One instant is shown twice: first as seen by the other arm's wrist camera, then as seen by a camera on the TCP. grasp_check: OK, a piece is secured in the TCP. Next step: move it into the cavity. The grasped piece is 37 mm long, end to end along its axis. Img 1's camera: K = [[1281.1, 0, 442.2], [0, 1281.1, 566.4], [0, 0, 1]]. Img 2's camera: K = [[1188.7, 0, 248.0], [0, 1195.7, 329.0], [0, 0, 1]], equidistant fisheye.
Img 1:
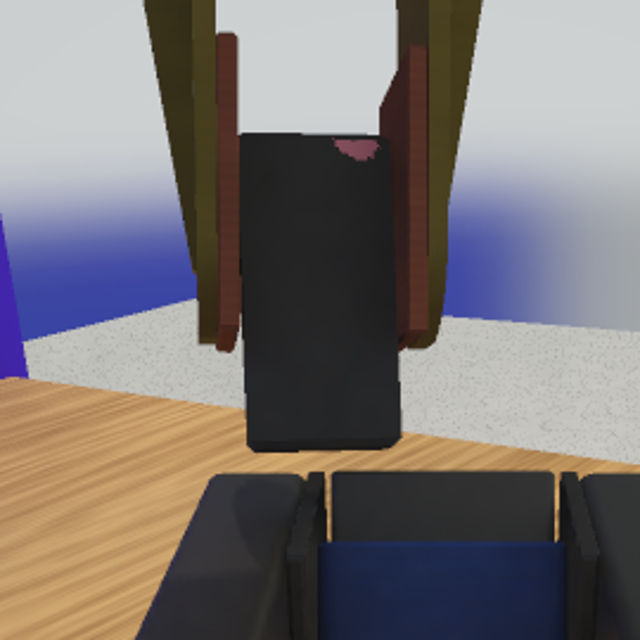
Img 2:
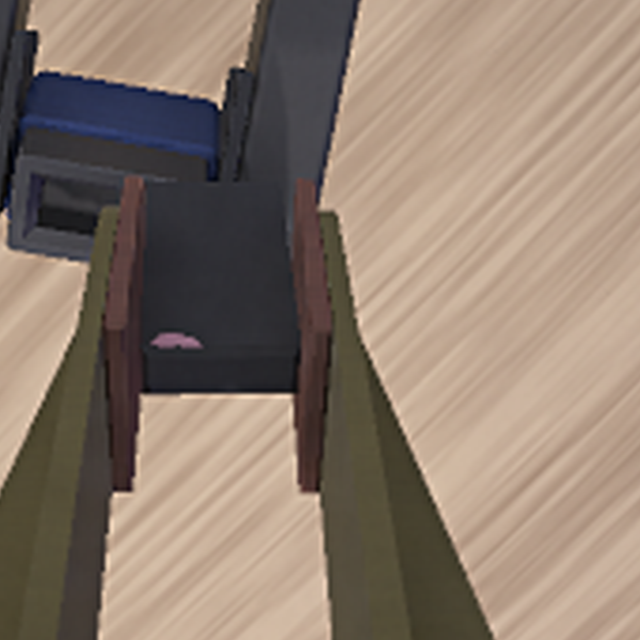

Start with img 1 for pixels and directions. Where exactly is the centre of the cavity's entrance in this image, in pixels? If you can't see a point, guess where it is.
[442, 474]

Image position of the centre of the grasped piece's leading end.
[324, 449]

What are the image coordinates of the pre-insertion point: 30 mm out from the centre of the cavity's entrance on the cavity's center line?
[442, 234]

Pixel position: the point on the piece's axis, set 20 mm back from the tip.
[316, 281]

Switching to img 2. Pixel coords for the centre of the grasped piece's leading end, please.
[213, 200]

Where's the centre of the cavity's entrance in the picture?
[104, 220]

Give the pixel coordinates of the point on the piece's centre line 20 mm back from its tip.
[217, 287]

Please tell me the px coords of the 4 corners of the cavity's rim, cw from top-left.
[41, 183], [176, 207], [165, 255], [34, 233]

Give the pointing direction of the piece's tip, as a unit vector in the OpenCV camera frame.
[-0.05, -0.61, 0.79]

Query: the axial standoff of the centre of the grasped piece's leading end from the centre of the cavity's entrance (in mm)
3 mm

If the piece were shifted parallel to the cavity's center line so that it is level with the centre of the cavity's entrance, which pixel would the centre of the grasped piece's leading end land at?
[213, 190]

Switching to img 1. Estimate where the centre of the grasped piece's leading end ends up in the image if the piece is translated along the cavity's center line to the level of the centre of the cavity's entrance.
[324, 470]

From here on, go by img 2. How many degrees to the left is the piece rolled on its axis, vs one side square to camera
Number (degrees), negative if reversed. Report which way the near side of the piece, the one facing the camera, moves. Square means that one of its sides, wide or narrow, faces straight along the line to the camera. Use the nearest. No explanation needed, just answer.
-3

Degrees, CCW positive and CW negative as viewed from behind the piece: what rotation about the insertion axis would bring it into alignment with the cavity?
-11°

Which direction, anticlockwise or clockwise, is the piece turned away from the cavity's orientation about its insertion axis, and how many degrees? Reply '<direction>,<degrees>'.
anticlockwise,11

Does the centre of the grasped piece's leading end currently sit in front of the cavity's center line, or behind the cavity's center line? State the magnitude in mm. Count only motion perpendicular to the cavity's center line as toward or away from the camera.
In front, 7 mm

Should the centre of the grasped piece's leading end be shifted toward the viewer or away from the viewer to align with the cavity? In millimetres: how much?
Away, 7 mm

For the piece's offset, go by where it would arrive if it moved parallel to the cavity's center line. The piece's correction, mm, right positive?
-15 mm

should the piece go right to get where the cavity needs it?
no

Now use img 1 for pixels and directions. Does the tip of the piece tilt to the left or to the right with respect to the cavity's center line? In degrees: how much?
Right, 2°

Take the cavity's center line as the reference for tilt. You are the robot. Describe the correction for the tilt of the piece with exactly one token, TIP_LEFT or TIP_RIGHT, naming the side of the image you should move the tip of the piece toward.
TIP_LEFT

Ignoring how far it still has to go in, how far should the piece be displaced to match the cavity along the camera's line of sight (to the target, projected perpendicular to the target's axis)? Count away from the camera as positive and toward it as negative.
+7 mm

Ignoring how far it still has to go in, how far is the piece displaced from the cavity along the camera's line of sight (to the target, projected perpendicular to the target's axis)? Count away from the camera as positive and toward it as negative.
-7 mm
